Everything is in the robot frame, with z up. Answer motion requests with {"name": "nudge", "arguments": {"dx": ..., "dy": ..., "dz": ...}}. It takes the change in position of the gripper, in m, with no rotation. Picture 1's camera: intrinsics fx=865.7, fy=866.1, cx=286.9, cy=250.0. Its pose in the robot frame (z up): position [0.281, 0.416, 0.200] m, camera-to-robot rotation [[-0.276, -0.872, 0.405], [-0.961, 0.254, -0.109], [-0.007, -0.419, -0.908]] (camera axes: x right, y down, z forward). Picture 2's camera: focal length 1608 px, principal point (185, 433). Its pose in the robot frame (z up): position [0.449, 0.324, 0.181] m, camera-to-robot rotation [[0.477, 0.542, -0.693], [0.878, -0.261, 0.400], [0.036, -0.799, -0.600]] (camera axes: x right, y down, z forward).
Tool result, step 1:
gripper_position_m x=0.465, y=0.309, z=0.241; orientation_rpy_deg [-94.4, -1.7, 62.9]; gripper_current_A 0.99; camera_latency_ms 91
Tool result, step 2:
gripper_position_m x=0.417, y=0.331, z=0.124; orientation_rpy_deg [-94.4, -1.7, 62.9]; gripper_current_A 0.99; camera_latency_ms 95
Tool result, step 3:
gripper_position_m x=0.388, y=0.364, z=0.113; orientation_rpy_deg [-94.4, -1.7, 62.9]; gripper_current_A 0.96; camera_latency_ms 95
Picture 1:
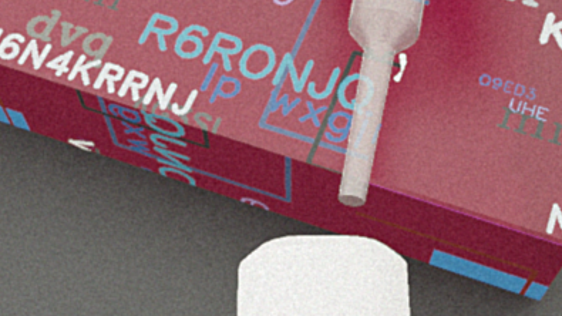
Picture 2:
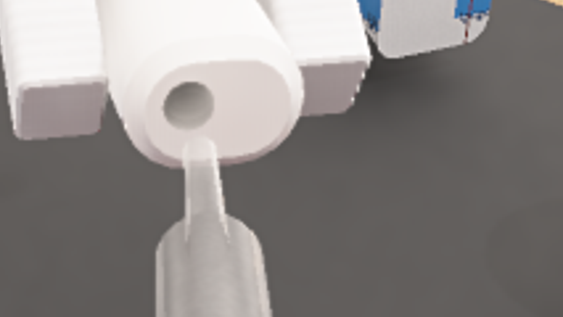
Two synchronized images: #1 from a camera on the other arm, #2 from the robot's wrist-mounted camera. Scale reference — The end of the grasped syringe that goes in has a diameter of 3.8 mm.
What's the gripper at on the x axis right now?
0.388
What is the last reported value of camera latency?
95 ms
